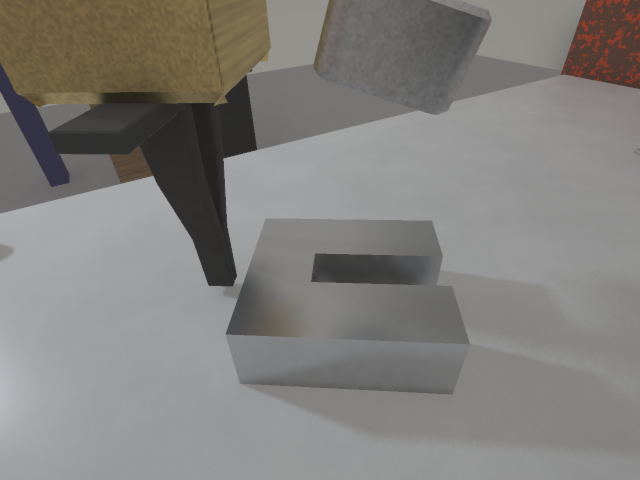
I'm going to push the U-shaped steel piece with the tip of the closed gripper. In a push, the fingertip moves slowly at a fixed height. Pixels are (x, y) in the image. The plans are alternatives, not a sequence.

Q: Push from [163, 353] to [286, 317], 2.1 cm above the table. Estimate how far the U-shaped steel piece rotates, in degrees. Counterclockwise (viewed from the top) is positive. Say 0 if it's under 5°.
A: 6

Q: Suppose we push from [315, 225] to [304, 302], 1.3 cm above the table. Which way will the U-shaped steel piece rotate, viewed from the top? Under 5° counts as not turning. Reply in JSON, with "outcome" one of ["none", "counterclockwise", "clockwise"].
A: {"outcome": "counterclockwise"}

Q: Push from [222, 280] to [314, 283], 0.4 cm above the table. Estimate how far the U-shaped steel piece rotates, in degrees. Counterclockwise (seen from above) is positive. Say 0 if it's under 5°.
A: -12

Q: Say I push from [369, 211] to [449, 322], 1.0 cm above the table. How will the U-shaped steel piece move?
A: It slides, and turns clockwise by about 40° (seen from above).

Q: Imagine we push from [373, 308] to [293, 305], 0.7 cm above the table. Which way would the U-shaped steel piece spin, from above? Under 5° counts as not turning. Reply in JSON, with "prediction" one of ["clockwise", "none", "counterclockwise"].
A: {"prediction": "none"}

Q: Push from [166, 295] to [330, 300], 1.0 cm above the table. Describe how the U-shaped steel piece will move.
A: It slides along with almost no turn.

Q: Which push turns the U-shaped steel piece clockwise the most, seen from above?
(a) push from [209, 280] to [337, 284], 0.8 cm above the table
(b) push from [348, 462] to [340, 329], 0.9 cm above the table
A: (a)

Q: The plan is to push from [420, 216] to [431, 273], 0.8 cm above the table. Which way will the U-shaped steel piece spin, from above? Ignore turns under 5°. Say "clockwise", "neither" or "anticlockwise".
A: clockwise

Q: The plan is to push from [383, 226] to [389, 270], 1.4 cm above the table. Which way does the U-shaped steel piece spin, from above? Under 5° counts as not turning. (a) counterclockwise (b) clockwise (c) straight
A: b
